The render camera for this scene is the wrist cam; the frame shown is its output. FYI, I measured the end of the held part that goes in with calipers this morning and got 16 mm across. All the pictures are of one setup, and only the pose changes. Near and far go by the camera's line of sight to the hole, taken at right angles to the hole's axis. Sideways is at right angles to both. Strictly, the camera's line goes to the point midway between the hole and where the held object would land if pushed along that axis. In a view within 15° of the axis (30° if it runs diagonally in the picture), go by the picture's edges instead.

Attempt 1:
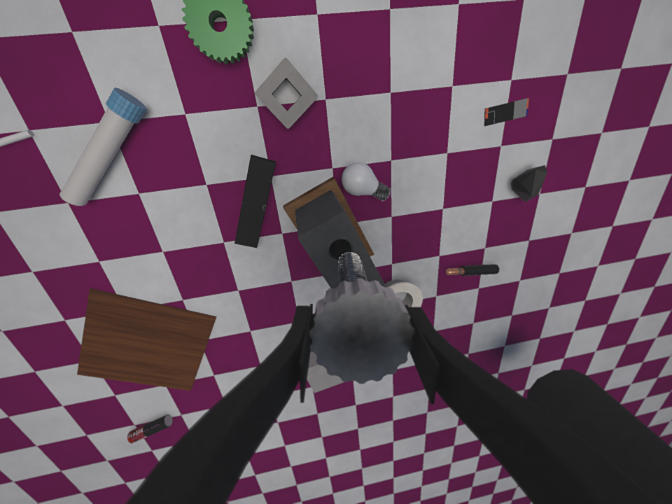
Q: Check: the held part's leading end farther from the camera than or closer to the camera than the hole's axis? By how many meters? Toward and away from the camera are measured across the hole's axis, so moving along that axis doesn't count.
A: closer, 0.0046 m

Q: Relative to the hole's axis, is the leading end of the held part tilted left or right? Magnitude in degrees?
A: right, 5°
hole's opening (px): (340, 250)

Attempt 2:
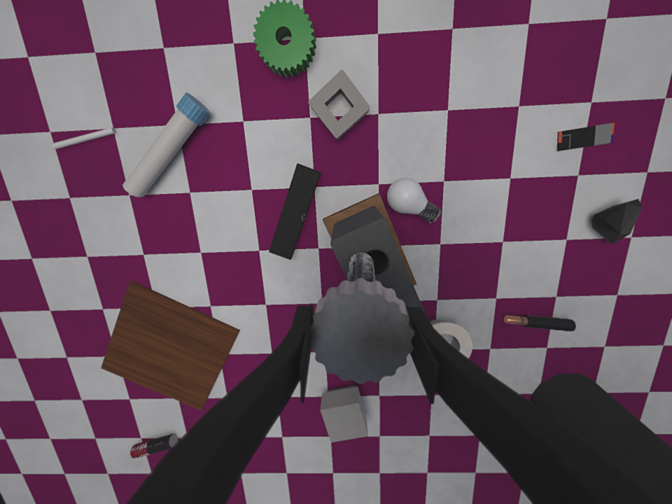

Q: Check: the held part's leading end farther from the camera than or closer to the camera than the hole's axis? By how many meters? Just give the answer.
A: closer, 0.0033 m

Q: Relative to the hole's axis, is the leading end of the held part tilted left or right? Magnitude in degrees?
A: right, 3°
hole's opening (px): (375, 263)

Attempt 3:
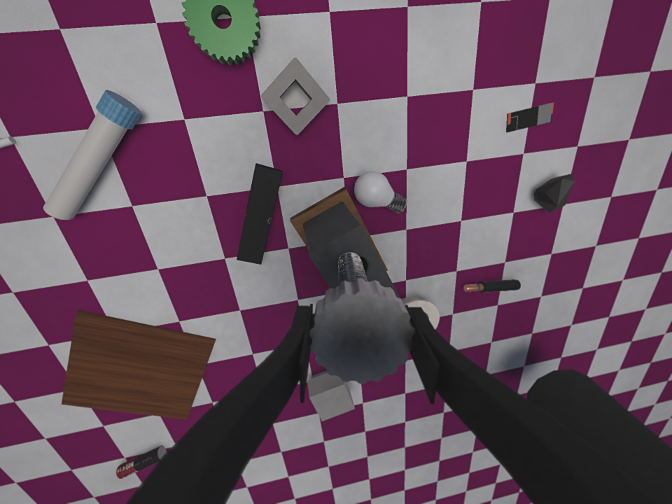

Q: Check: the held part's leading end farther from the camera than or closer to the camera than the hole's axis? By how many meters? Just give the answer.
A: closer, 0.0075 m

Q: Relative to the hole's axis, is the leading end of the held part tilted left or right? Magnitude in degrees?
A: right, 5°
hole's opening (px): (356, 268)

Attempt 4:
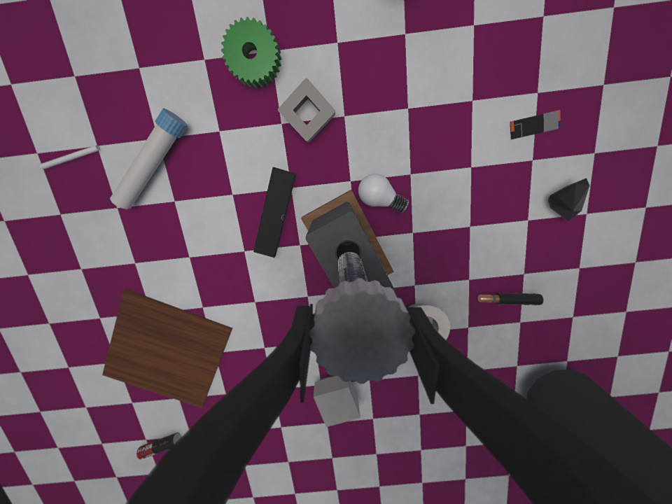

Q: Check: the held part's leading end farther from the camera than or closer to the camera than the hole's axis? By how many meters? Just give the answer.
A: 0.0000 m

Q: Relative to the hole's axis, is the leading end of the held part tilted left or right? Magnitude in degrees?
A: 0°
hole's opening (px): (348, 253)
